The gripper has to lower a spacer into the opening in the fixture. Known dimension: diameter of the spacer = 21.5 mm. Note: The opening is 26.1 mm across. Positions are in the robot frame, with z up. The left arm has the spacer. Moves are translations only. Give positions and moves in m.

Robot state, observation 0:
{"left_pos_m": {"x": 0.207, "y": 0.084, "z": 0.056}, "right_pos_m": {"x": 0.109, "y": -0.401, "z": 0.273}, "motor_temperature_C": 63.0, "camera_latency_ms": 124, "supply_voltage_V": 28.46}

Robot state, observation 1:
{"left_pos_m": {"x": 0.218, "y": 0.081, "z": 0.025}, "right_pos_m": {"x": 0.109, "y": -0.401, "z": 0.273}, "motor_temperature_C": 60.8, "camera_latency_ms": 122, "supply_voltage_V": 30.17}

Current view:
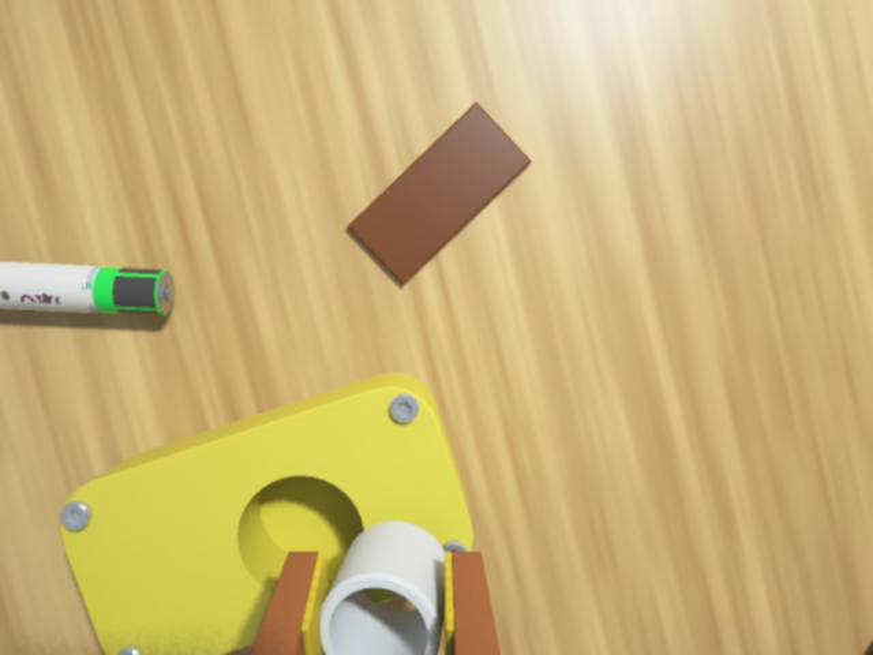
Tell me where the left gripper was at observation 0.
{"x": 0.207, "y": 0.084, "z": 0.056}
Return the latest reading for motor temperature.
60.8 C
